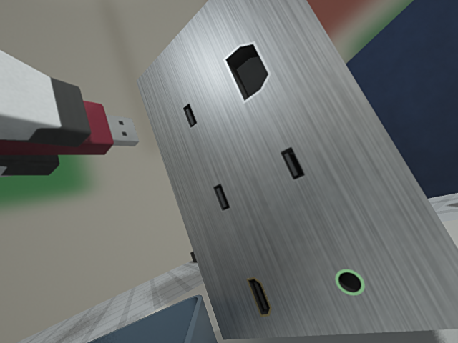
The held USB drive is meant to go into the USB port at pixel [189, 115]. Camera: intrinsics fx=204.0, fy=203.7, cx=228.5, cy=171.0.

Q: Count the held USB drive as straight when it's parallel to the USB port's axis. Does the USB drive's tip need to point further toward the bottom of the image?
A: Yes
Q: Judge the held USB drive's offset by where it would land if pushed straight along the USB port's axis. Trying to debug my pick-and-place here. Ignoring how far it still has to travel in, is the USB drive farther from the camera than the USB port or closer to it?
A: Farther
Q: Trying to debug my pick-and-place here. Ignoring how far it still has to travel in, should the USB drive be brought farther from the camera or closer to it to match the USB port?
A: Closer
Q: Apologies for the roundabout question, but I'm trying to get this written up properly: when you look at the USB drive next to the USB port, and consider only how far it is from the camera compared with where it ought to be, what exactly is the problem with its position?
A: It's too far from the camera
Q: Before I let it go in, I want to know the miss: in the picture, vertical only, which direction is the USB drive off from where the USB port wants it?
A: Down
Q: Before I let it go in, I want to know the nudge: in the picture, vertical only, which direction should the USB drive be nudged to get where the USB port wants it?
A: Up
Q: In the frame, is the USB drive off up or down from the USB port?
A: down
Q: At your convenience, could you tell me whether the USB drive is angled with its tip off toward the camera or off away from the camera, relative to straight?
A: Toward
